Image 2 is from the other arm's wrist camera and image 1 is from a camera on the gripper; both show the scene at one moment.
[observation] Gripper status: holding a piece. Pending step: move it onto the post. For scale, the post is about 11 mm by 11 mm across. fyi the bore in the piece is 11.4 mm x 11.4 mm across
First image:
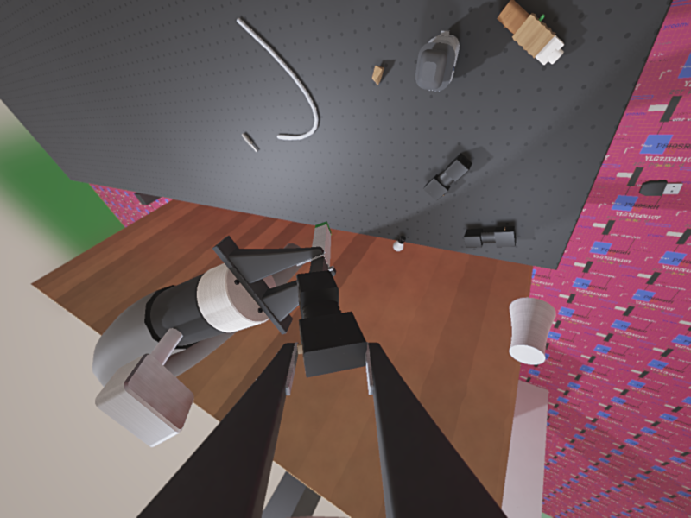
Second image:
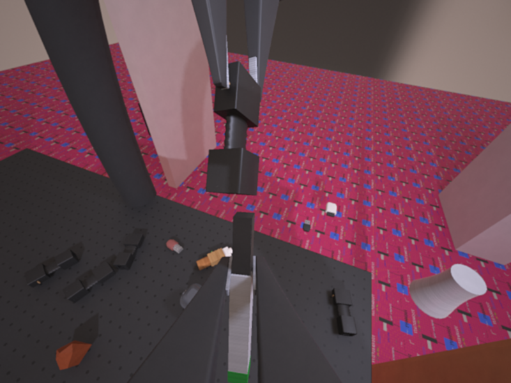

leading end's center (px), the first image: [314, 287]
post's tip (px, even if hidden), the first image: [317, 287]
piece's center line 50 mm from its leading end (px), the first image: [328, 333]
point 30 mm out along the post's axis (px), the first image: [314, 314]
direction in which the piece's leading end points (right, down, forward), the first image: [-0.25, -0.40, 0.88]
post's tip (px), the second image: [244, 214]
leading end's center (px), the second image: [232, 193]
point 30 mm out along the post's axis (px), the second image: [245, 163]
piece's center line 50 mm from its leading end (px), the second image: [238, 110]
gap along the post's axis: 11.6 mm
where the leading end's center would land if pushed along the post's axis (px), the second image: [231, 212]
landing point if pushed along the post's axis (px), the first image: [315, 277]
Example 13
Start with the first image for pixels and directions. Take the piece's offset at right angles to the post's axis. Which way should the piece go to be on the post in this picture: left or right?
right
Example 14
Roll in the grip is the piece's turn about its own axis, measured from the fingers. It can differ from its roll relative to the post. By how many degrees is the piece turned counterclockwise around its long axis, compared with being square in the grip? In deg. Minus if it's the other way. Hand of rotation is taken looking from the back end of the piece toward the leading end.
0.5
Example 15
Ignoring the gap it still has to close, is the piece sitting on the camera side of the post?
Yes
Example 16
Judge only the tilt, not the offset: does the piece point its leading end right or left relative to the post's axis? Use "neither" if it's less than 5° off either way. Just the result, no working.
left
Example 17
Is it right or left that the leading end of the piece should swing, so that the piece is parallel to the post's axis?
right
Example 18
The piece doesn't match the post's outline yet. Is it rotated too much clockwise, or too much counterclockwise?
It's rotated too much clockwise.
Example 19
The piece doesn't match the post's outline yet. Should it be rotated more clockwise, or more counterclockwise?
It should be rotated more counterclockwise.
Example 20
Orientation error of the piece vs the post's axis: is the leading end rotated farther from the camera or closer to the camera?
farther
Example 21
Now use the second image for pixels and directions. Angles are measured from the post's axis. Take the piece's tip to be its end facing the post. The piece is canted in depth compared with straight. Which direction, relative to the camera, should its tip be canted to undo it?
Away from the camera
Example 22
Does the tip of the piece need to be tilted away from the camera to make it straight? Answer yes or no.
yes
